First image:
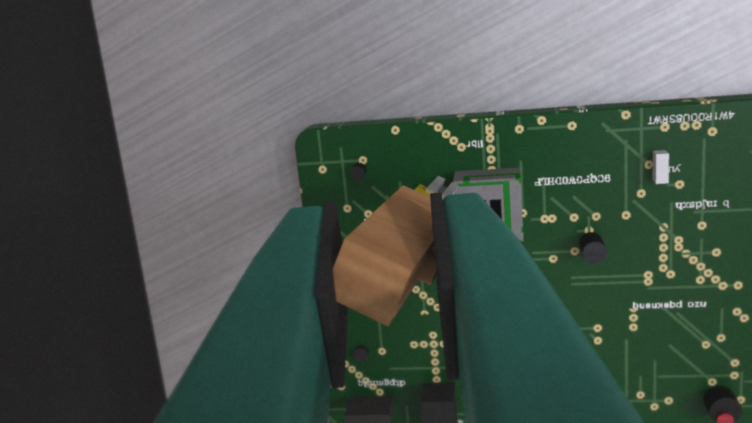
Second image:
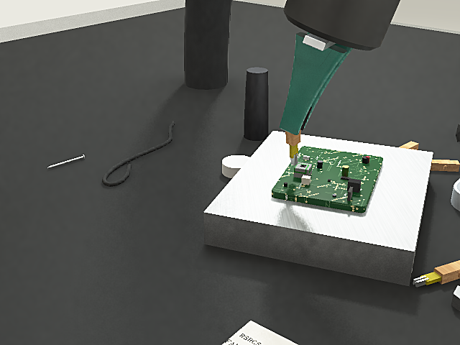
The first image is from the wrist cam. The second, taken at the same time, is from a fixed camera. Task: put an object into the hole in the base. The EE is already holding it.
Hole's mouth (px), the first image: [488, 212]
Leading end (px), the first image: [444, 190]
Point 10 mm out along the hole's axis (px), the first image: [488, 227]
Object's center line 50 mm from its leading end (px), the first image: [372, 275]
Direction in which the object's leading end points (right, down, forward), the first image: [0.28, -0.25, 0.93]
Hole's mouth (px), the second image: [303, 165]
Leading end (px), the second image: [294, 164]
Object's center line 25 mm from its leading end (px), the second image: [293, 139]
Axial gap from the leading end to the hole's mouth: 4 mm
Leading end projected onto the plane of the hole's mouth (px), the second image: [294, 168]
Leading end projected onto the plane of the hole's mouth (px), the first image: [445, 184]
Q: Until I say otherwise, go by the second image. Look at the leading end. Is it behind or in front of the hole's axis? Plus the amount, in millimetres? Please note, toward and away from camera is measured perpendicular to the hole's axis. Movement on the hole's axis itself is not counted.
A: In front, 6 mm
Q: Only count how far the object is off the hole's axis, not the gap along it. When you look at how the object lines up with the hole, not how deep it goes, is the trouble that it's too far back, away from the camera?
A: No
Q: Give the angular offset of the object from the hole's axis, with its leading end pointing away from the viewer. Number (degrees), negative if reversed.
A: 7
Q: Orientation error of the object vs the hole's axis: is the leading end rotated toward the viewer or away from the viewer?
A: Away
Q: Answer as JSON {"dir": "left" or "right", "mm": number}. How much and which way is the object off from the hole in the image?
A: {"dir": "left", "mm": 8}
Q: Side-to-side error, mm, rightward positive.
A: -8 mm
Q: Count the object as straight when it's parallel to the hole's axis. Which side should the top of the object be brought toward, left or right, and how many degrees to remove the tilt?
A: Right, 4°
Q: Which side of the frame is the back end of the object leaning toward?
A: Left
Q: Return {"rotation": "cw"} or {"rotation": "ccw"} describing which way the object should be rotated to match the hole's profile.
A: {"rotation": "ccw"}
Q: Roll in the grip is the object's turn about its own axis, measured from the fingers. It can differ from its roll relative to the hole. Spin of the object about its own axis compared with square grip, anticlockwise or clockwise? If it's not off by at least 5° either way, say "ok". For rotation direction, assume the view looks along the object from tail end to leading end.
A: Clockwise
